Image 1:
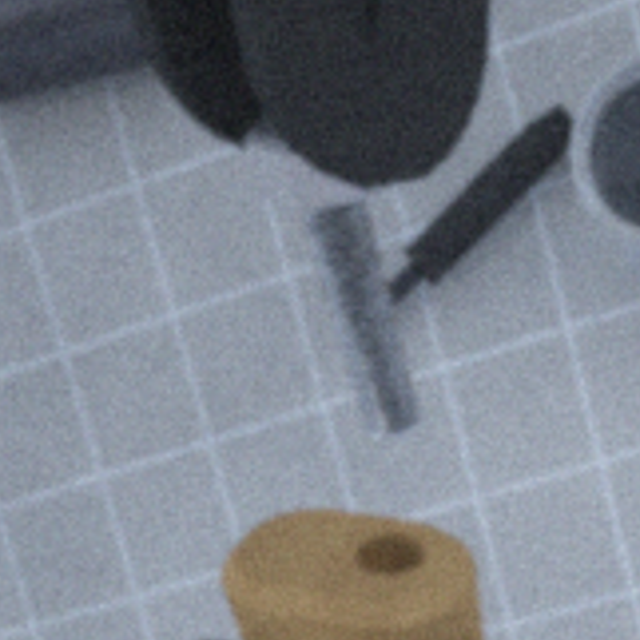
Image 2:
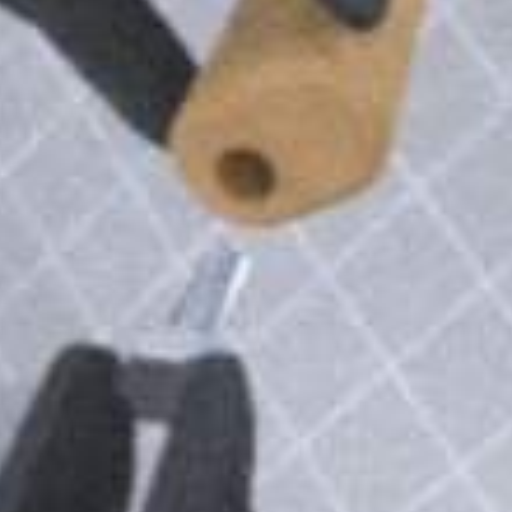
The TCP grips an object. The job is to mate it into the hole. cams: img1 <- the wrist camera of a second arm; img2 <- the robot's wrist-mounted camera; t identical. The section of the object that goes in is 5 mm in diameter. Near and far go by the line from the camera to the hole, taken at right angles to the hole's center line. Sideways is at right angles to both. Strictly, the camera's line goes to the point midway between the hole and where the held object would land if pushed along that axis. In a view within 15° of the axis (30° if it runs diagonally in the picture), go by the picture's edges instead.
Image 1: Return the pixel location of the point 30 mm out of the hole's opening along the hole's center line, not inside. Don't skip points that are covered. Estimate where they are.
(323,202)

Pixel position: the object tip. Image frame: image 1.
(394,423)

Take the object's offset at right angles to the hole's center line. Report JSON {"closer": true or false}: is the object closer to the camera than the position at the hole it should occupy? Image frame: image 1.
{"closer": false}

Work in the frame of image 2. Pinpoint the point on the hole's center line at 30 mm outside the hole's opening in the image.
(175,352)

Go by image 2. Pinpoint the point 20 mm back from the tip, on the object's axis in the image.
(175,370)

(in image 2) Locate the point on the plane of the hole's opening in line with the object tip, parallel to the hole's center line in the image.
(251,202)

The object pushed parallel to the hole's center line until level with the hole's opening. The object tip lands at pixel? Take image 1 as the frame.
(413,537)

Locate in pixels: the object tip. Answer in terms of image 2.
(228,264)

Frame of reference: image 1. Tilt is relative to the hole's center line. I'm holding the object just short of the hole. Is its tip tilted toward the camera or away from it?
Away from the camera.

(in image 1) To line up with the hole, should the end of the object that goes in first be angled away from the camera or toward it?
toward

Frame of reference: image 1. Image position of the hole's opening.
(391,553)

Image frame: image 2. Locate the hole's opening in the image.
(245,176)

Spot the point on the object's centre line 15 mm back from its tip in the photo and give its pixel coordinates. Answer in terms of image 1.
(344,246)

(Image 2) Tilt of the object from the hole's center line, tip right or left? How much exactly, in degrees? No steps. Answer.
right, 2.9°

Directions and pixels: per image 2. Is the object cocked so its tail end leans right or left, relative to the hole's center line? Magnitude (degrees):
left, 2.9°
